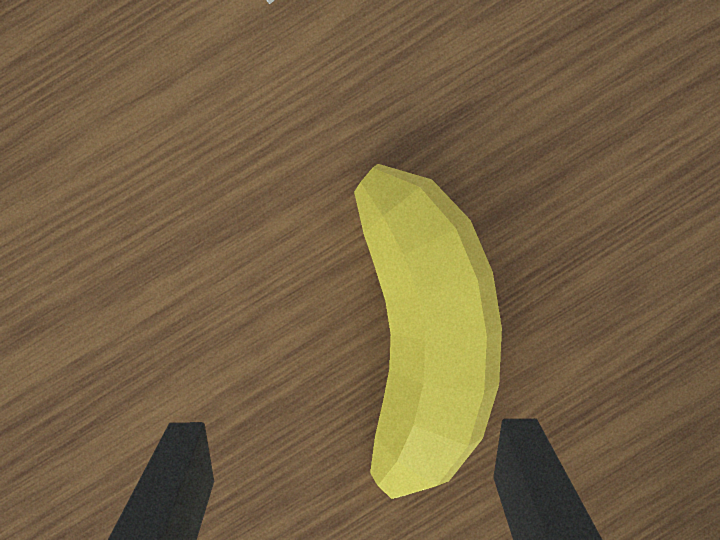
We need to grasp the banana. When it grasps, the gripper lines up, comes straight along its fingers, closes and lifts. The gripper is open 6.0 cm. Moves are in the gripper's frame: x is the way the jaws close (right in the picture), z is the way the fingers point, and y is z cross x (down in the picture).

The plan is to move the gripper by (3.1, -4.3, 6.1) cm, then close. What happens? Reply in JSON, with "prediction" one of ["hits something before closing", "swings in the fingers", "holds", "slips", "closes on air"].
{"prediction": "closes on air"}

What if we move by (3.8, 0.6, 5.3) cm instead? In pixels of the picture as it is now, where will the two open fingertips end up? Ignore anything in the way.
(377, 338) and (571, 336)

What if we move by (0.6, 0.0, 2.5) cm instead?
(257, 377) and (494, 375)

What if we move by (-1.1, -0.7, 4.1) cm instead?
(203, 321) and (421, 319)
